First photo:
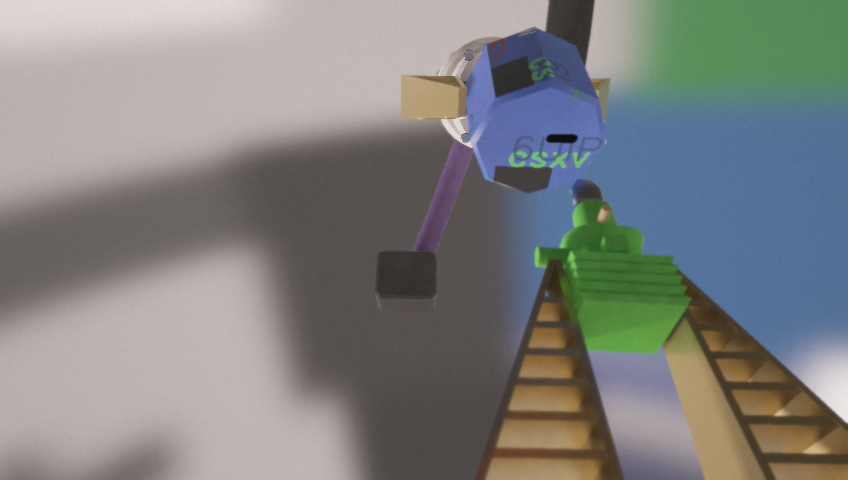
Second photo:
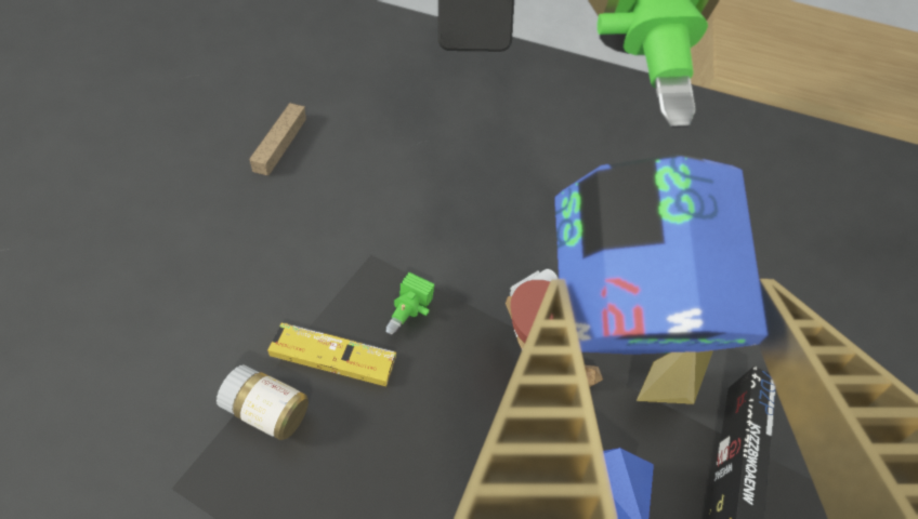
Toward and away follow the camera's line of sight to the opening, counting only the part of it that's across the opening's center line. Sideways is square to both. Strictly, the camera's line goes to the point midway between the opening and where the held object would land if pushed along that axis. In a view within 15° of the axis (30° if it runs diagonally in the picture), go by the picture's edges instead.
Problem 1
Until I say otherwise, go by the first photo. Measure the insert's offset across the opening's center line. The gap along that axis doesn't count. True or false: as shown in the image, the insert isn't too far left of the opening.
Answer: True
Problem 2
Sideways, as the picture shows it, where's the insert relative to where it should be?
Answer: Too far right
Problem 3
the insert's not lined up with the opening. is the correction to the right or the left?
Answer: to the left
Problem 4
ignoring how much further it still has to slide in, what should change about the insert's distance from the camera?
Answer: make it closer
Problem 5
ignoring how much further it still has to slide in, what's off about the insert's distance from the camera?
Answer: it's too far
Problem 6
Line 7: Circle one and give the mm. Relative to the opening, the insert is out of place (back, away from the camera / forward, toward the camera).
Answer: Back, away from the camera, 4.0 mm
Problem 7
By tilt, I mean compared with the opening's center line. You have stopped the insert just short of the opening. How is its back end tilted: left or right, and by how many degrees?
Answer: Left, 2°
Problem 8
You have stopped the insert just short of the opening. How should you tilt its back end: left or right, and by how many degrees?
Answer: Right, 2°
